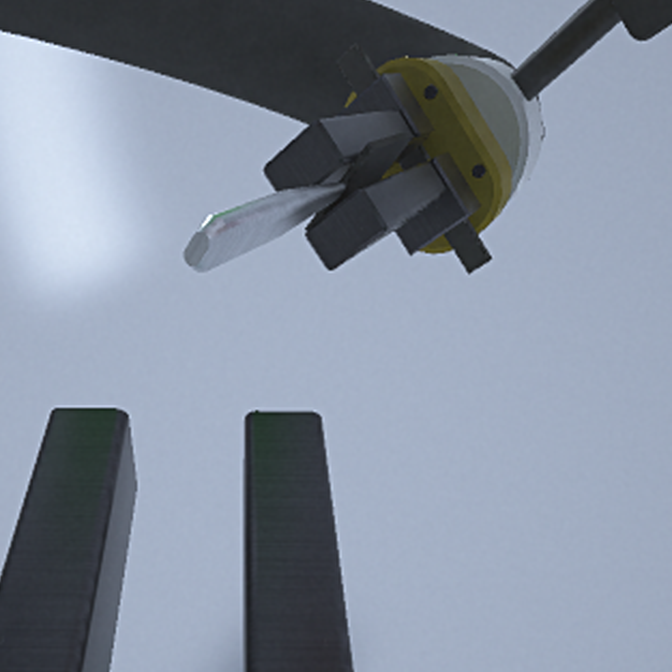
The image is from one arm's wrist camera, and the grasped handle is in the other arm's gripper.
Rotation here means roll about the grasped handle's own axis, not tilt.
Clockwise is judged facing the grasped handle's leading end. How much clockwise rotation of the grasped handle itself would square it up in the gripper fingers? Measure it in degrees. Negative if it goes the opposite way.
14
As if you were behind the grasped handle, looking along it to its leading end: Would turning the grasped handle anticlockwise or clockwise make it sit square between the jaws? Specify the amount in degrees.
Anticlockwise, 14°
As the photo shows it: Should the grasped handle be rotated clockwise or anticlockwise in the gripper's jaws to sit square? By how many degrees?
Clockwise, 14°
